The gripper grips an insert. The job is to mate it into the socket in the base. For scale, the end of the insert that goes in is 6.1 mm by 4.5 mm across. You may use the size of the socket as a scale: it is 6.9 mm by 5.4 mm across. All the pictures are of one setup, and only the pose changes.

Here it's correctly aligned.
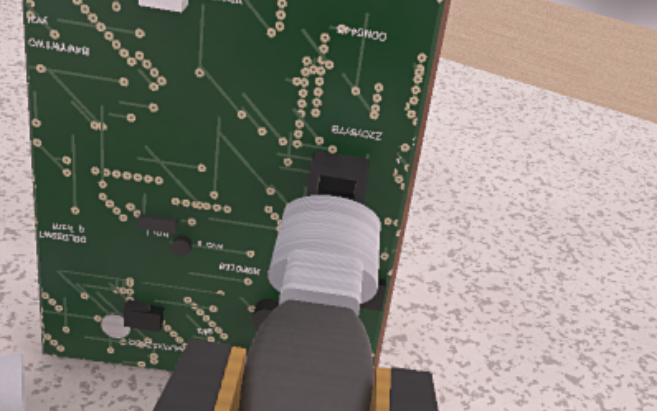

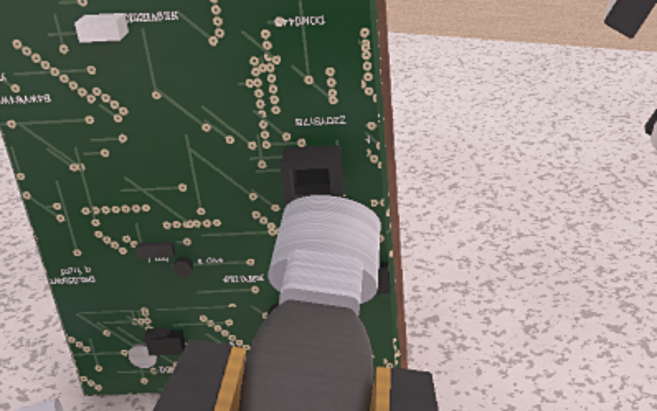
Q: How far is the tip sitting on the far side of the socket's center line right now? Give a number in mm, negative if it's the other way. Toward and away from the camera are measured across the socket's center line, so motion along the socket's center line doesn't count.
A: 0.6
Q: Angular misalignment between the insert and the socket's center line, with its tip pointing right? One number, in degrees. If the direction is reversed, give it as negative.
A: 0
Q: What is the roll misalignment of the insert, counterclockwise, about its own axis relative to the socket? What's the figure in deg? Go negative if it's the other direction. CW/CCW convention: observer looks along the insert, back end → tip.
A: -13

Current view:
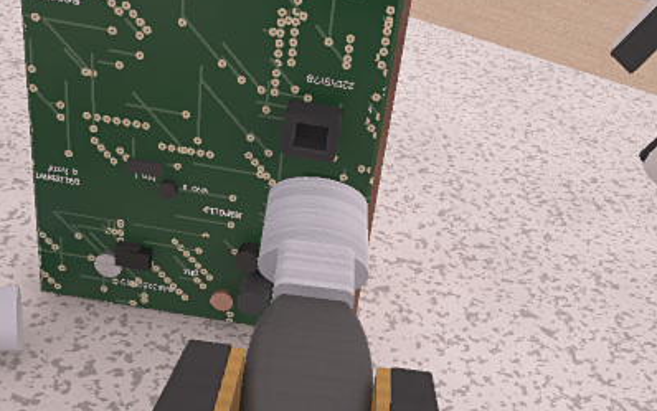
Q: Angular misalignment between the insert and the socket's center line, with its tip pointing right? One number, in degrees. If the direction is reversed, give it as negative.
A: -6
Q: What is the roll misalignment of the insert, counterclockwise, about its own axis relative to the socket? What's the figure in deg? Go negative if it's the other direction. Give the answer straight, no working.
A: -1

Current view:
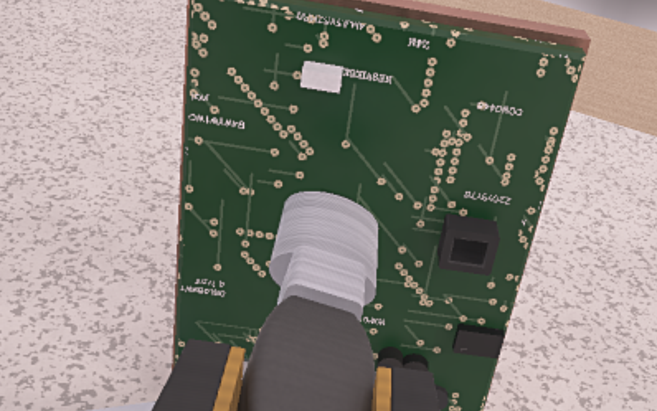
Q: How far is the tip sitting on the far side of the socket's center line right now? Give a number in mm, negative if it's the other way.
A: -16.7
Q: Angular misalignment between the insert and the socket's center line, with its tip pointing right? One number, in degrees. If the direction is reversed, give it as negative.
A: 0
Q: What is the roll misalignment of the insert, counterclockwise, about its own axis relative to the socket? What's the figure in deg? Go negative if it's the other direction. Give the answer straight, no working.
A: -11

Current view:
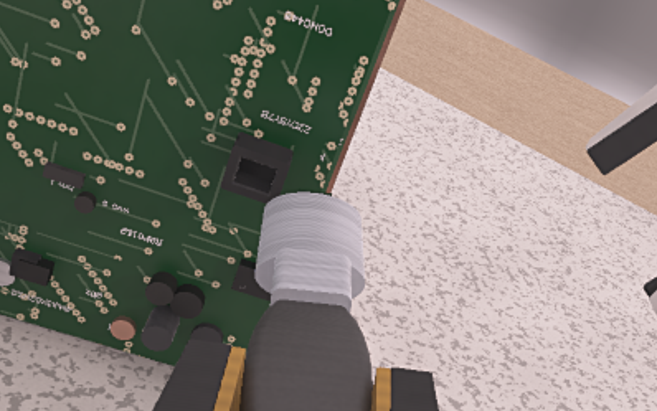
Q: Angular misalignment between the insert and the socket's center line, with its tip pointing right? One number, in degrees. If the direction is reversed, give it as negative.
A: -4
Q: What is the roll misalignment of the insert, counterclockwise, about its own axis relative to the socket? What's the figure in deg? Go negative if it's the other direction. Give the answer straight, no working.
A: 12

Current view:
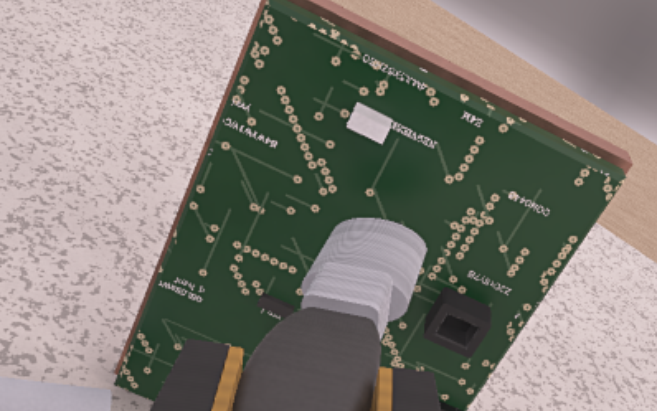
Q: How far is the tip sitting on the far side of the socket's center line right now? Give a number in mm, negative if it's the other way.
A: -23.0
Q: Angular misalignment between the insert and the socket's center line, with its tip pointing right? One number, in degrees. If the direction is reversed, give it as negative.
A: 6
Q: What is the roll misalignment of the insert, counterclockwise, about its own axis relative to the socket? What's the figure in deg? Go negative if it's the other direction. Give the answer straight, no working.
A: 19

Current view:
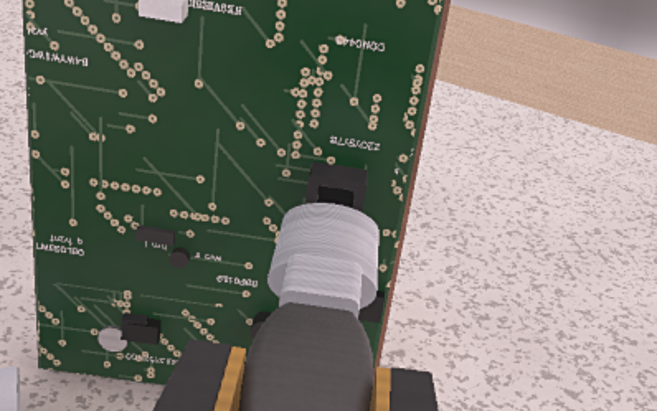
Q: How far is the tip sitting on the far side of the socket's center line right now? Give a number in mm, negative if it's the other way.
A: 0.2
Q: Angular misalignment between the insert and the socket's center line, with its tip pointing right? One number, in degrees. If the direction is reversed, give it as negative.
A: 0
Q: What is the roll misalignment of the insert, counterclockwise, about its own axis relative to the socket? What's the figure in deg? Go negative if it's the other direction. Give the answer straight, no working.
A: 0

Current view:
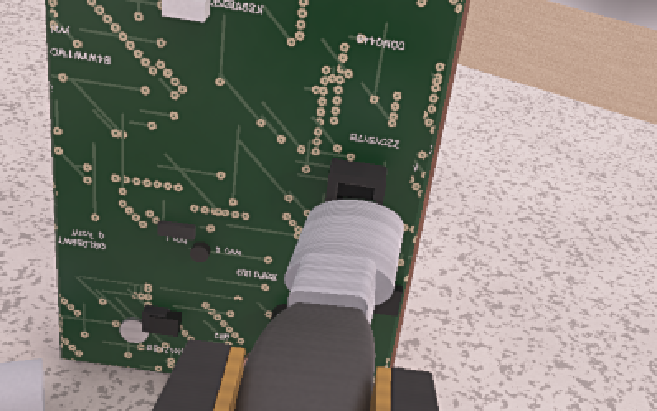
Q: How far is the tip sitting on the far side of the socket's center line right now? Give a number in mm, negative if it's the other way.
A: -1.4
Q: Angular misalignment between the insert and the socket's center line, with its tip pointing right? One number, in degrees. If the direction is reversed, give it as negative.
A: 5
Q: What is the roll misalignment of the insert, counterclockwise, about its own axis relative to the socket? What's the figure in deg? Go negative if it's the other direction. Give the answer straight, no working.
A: 6
